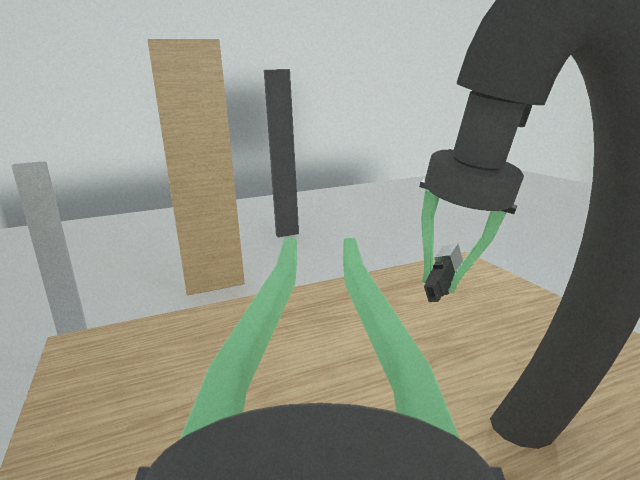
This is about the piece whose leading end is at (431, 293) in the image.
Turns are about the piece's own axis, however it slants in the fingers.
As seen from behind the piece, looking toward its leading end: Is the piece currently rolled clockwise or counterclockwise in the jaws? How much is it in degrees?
30 degrees clockwise
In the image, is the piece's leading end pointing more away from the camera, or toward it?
toward
